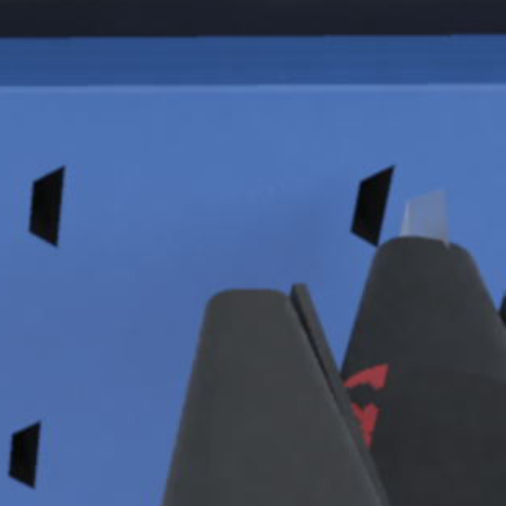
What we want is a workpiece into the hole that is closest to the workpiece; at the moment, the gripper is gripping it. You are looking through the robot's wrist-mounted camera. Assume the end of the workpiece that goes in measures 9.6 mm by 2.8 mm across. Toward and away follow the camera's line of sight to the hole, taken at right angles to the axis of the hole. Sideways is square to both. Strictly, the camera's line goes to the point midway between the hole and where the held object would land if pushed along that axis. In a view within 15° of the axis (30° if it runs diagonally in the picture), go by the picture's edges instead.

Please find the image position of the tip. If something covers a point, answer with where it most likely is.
[417, 227]

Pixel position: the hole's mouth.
[370, 206]

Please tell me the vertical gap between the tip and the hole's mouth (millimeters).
11

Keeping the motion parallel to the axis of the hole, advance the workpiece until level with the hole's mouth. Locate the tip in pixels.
[379, 162]

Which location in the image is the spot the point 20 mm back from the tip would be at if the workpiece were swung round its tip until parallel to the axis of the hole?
[501, 367]

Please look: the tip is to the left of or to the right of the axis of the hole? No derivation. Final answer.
right

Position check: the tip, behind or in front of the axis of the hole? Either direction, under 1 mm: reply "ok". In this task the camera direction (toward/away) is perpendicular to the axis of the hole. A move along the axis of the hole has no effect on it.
in front

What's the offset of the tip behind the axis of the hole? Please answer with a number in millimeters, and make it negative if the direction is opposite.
-4

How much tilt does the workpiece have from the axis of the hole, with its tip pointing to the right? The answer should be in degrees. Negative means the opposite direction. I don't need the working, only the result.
14

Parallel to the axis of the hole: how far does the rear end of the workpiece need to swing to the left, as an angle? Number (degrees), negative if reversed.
-14
